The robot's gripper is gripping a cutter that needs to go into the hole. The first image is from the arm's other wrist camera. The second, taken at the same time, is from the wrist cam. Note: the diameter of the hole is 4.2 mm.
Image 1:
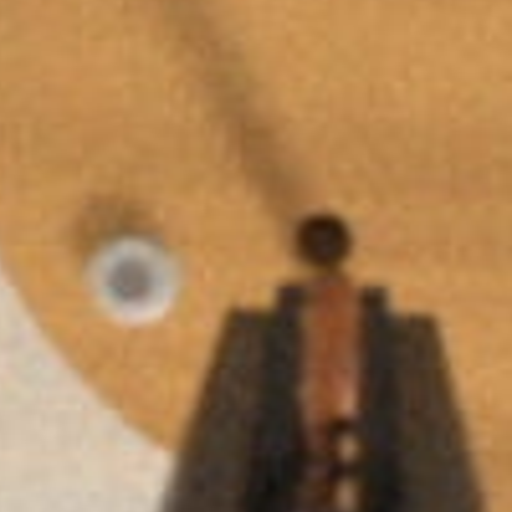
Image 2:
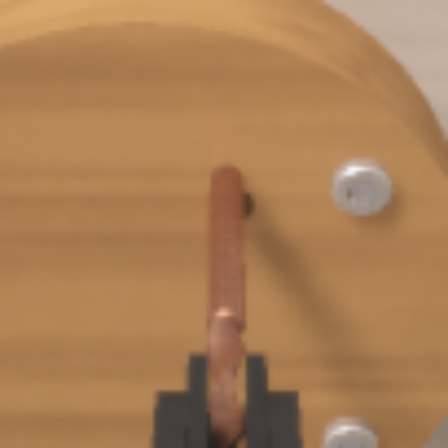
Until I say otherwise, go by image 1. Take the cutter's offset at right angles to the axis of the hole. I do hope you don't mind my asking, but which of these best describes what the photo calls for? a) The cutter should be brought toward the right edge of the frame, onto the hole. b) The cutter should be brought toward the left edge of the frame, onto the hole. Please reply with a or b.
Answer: b
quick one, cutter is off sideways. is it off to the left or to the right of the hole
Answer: to the right
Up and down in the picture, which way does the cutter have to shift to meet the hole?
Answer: Up
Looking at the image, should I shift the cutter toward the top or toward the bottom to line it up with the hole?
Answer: Shift it toward the top of the image.
